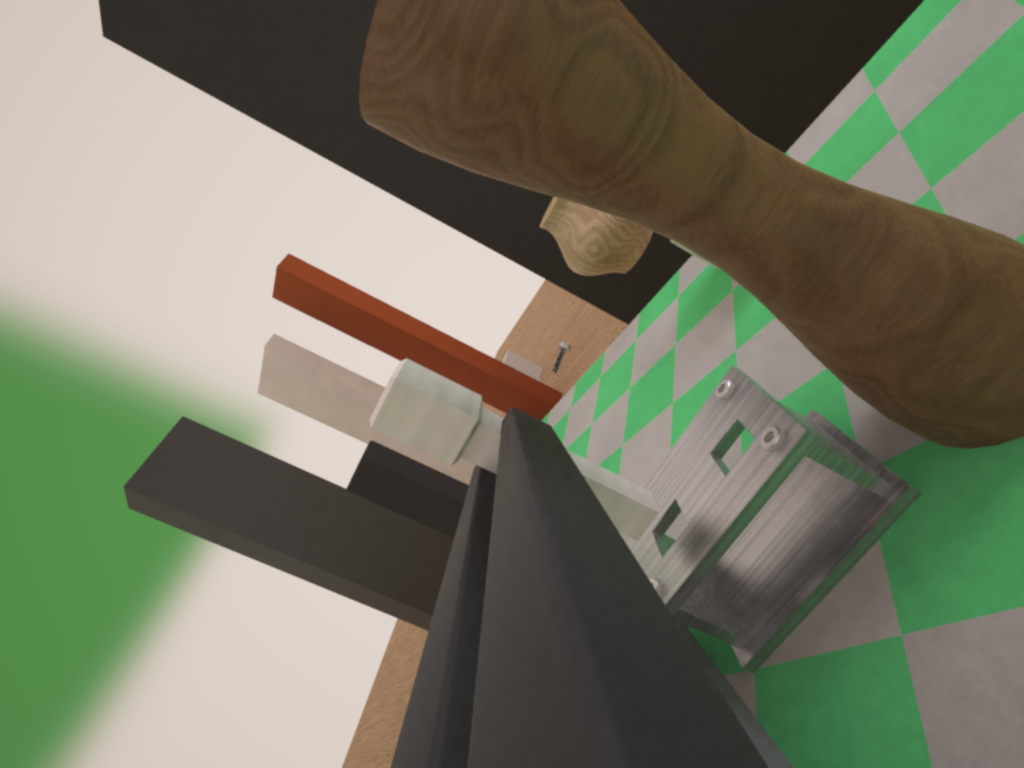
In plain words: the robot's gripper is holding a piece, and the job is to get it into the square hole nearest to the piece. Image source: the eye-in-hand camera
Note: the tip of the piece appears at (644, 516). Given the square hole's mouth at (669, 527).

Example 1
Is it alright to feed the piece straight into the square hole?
Yes. It's lined up and straight, so slide it straight in.
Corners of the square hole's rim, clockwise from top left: (675, 499), (687, 524), (662, 557), (652, 530)
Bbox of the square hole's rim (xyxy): [652, 499, 687, 557]
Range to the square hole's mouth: 13.9 cm
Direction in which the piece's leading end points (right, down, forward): [0.88, 0.45, 0.17]
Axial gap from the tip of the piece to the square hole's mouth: 7 mm
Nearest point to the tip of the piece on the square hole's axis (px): (644, 515)
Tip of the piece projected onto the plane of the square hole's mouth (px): (669, 527)
